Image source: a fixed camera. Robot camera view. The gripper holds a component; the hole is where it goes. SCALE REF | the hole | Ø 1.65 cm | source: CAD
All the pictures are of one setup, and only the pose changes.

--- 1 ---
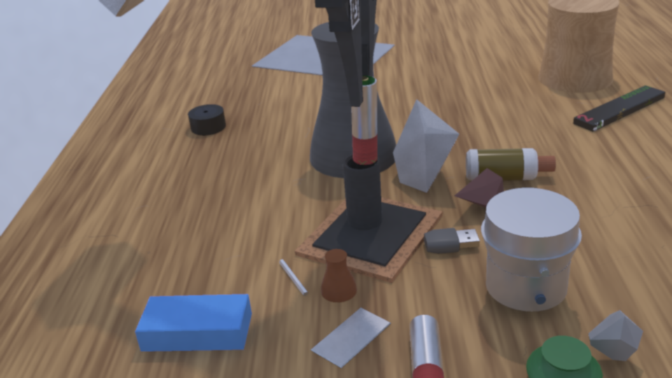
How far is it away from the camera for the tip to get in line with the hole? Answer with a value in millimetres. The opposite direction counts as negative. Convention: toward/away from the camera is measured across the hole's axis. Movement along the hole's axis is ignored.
+0.7
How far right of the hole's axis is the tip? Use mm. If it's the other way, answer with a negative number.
+2.5

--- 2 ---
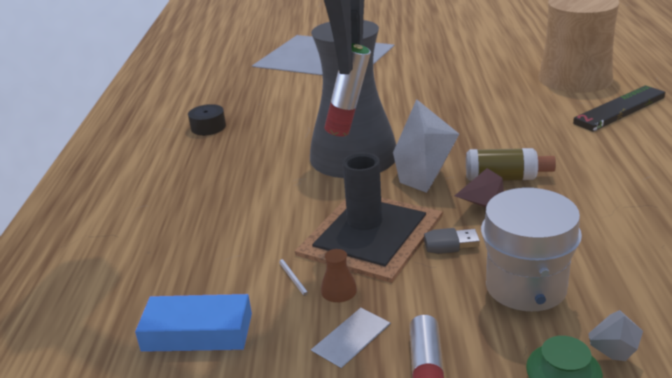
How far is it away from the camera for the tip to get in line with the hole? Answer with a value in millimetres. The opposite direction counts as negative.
+5.2
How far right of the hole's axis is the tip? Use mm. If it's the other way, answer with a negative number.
-12.8

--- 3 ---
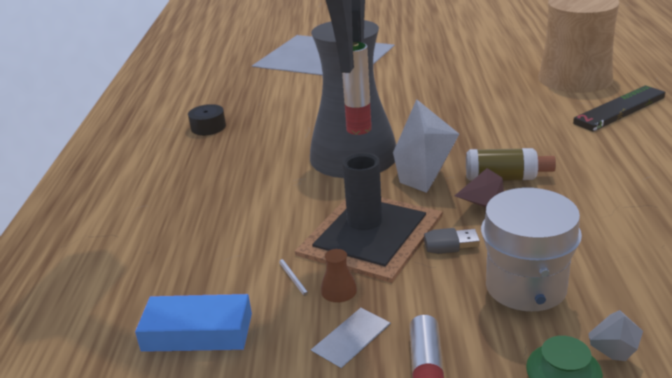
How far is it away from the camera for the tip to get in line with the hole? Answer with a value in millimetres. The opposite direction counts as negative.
0.0
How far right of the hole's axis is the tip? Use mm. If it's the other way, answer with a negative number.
0.0

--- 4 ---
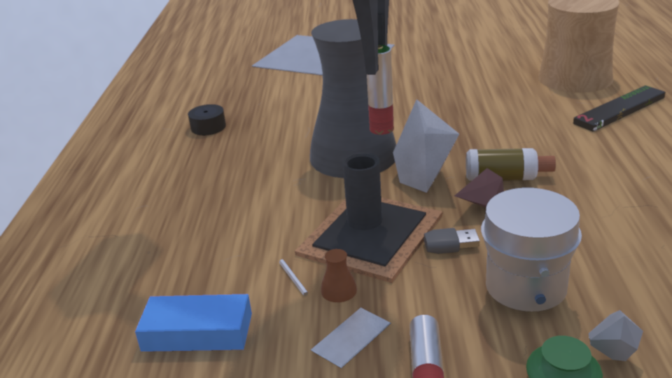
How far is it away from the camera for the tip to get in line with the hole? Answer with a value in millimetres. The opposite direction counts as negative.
-11.5
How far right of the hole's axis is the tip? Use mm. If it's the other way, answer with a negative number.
+13.3
